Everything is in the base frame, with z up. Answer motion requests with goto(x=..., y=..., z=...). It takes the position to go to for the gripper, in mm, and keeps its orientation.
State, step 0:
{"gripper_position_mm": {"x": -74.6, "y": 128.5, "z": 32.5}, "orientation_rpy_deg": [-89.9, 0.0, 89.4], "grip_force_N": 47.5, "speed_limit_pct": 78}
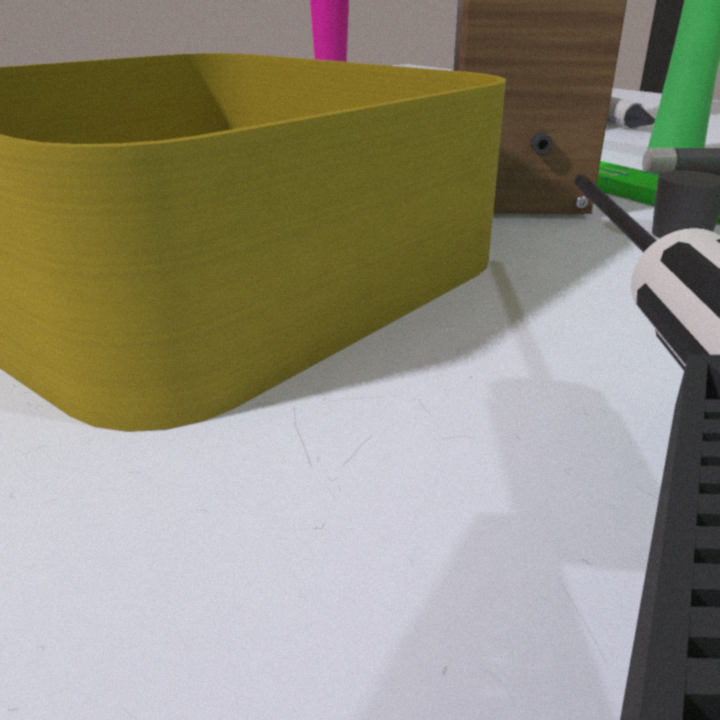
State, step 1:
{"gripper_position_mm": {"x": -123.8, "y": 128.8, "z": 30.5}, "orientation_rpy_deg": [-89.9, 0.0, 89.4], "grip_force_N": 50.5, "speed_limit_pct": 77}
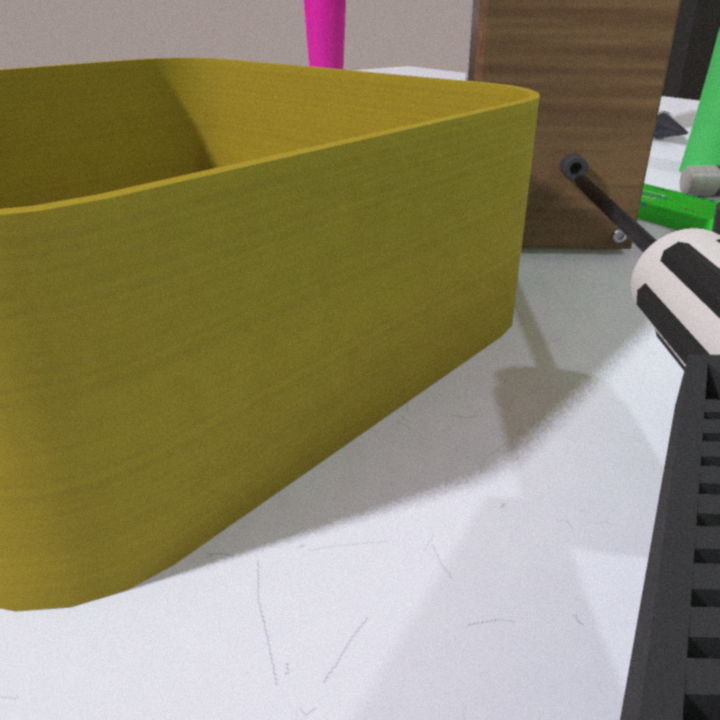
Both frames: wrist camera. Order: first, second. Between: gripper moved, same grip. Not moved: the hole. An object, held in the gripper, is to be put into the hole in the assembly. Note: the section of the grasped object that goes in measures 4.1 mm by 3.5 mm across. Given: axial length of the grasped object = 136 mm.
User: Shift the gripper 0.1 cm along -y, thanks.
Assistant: goto(x=-123.8, y=127.8, z=30.5)
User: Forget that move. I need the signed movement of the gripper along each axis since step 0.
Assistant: {"x": -49.2, "y": 0.3, "z": -2.0}
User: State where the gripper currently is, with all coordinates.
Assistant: {"x": -123.8, "y": 128.8, "z": 30.5}
